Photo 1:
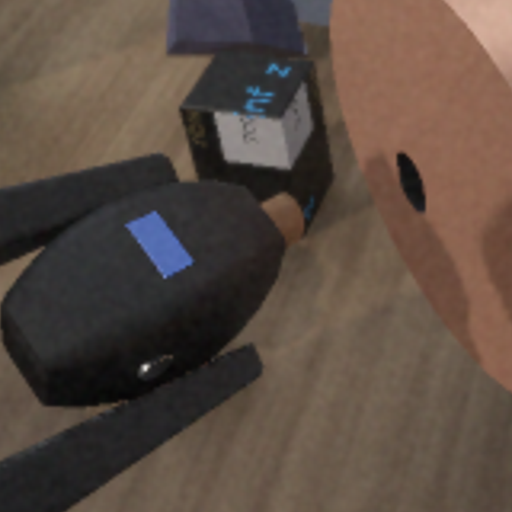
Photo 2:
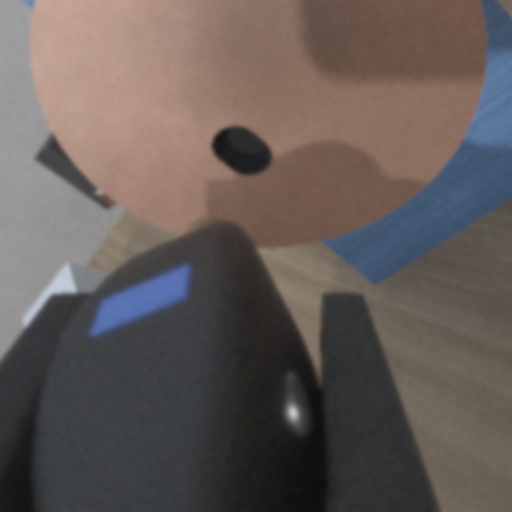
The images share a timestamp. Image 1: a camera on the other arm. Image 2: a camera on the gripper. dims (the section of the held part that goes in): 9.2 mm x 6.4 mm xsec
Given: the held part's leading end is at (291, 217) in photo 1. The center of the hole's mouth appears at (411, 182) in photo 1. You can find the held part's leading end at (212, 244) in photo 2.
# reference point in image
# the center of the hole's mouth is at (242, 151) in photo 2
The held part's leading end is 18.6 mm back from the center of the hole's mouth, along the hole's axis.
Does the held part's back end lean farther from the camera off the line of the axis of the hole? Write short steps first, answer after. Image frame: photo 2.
Tip at (212, 244)
30 mm back along its center line: (187, 465)
If it were straight, that would be at (174, 506)
The difference has a component of 35.5 px closer to the camera
At about 6.55 px/mm, that's 35.5 / 6.55 = 5.4 mm
Its back end leans asin(5.4 / 30) = 10° that way, so its tip points farther from the camera
So: No

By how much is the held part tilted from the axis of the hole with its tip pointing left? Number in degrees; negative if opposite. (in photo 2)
1

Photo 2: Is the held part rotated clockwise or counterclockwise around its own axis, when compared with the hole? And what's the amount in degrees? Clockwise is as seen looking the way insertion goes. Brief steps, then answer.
Across its tip, its midline runs from (191, 253) to (232, 236)
Matched to the hole, that would run from (196, 258) to (228, 230)
So it's rolled about 20° clockwise
So: Clockwise, 20 deg

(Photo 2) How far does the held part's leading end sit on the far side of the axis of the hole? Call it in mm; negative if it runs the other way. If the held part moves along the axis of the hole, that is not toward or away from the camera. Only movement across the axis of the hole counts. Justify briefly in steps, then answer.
Photo 2: tip at (212, 244), hole at (242, 151)
Photo 1: tip at (291, 217), hole at (411, 182)
Let g be the gap along the axis, d the offset away from photo 2's camera, and s the offset to the right in photo 2
s ≈ -2.7 mm
In photo 2 it looks 12.7 mm out along the axis: 0.61 g + 0.8 d + 0.02 s = 12.7
In photo 1 it looks 18.1 mm out along the axis: 0.94 g + 0.33 d + 0.04 s = 18.1
Solving: g = 18.8 mm, d = 1.6 mm
So: 1.6

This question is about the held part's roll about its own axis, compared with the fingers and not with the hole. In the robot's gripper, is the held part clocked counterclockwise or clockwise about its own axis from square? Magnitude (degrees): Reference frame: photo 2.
Counterclockwise, 23 deg
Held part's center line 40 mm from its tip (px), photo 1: (30, 351)
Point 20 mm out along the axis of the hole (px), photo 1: (293, 238)
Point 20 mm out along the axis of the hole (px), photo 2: (232, 244)
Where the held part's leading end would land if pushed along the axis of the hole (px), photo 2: (224, 158)
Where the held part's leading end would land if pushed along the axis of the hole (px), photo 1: (400, 166)
